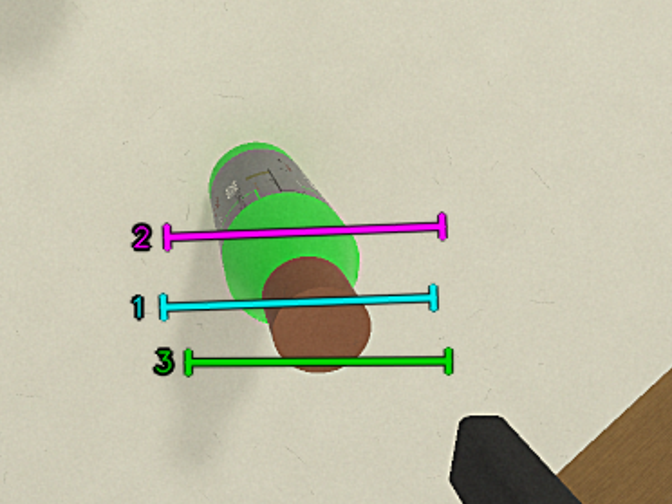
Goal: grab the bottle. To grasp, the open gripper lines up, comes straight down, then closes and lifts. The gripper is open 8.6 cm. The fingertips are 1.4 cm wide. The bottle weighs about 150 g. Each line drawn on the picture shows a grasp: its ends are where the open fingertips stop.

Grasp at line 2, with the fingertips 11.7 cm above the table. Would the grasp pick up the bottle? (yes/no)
no
